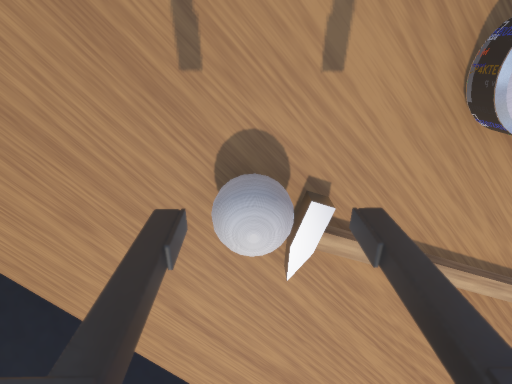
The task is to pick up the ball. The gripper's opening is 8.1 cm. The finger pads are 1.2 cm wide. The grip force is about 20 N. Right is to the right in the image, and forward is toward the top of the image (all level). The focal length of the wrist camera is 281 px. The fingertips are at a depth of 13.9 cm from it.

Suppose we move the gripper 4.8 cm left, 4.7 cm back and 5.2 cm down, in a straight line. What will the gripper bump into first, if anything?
The ball

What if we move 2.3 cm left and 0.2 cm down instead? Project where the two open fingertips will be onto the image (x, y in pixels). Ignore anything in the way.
[140, 217] and [303, 216]

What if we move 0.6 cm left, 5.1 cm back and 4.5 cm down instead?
[197, 249] and [311, 248]
